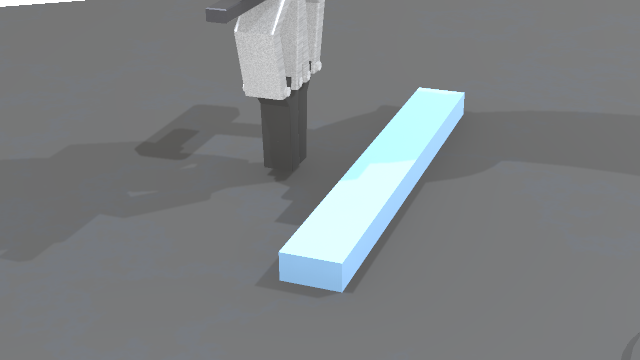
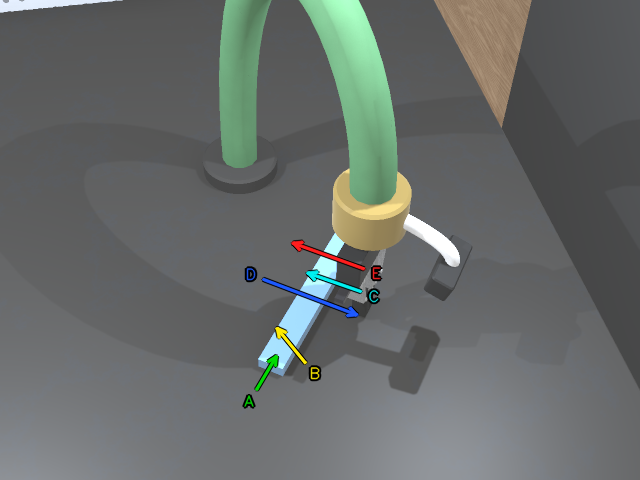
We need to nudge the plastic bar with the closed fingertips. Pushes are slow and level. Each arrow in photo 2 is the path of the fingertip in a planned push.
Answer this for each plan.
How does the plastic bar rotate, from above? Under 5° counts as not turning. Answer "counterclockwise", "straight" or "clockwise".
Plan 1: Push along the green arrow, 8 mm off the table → straight
